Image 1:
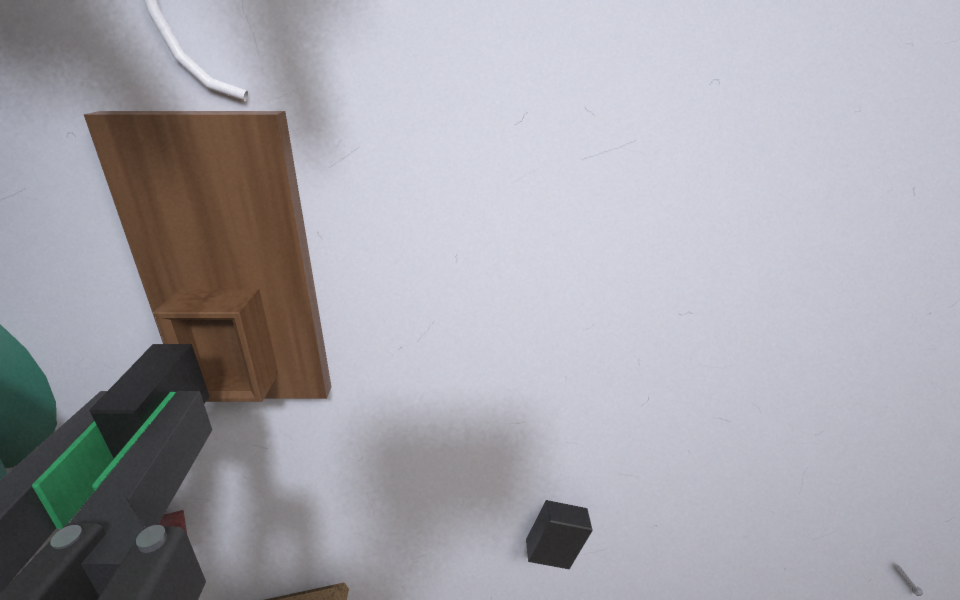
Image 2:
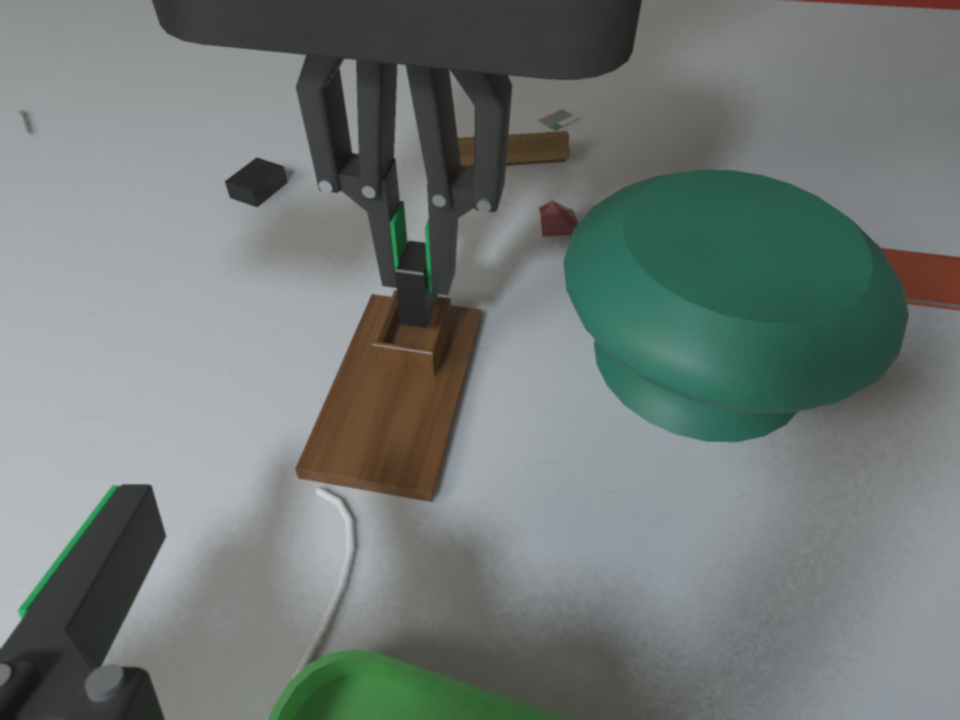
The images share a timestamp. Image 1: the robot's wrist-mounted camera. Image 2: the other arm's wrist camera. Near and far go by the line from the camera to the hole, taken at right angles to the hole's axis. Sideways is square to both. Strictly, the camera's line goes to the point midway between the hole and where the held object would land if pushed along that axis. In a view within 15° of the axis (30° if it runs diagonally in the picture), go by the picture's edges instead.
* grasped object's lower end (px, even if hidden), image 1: [183, 369]
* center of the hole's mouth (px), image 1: [209, 360]
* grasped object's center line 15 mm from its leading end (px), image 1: [154, 405]
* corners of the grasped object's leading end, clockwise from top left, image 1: [156, 344], [191, 344], [208, 393], [175, 393]
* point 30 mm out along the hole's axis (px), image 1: [154, 428]
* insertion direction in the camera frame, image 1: [0.00, -0.47, 0.88]
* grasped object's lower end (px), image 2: [419, 311]
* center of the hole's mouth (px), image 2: [412, 320]
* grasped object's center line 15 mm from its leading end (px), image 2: [417, 282]
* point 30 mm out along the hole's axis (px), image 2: [407, 264]
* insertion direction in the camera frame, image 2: [-0.01, 0.66, 0.75]
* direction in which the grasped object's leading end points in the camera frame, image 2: [-0.02, 0.69, 0.73]
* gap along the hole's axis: 7.5 mm
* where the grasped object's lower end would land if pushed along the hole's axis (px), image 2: [420, 324]
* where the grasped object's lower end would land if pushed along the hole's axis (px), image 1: [195, 355]
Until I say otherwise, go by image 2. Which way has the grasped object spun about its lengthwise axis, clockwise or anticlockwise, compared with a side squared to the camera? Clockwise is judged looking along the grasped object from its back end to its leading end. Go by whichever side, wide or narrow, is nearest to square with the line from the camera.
clockwise
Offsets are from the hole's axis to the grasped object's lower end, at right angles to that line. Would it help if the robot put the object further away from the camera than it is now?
Yes
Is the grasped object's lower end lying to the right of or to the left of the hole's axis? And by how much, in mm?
3.1 mm right
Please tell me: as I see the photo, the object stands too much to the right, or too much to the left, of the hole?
Too much to the right
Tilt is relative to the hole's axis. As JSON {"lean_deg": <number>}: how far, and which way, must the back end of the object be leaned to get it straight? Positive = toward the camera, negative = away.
{"lean_deg": 2}
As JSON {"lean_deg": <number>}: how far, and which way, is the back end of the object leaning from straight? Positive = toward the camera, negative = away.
{"lean_deg": -2}
